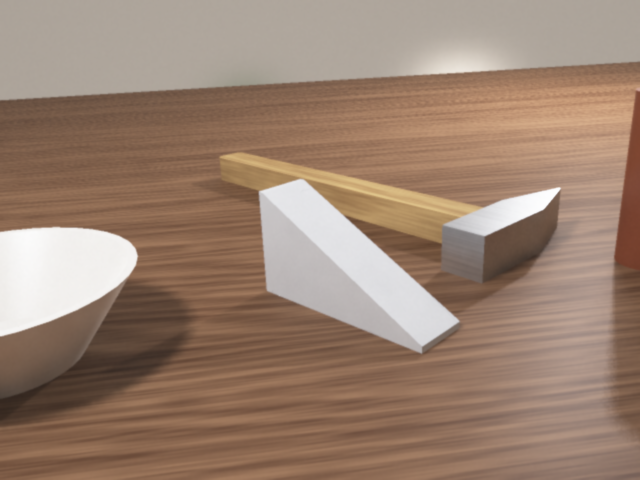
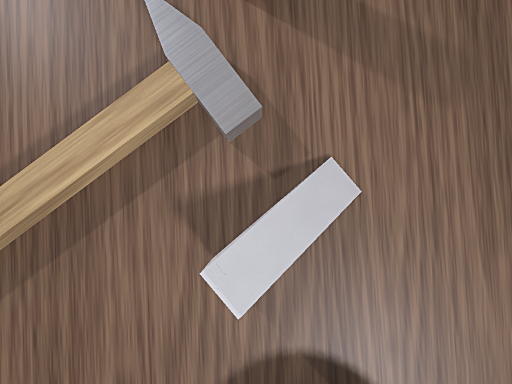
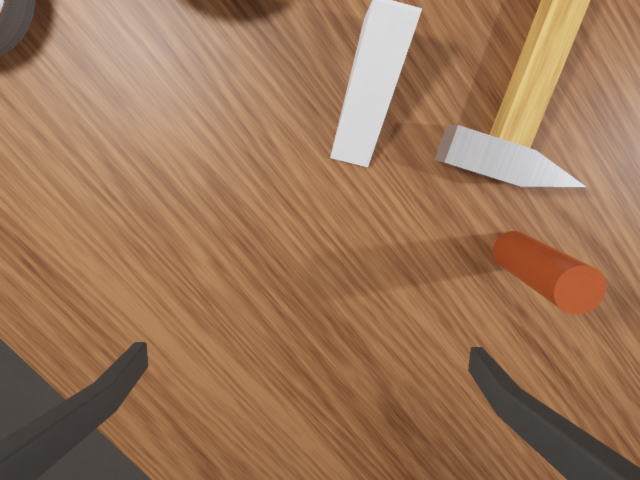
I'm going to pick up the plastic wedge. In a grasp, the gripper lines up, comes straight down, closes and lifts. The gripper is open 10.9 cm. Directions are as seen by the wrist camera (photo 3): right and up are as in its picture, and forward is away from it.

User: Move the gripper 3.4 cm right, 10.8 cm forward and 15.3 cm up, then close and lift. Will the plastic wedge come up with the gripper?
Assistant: Yes.

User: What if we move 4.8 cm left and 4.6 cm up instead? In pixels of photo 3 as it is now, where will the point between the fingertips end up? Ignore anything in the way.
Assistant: (167, 222)

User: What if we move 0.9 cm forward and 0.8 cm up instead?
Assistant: (310, 329)
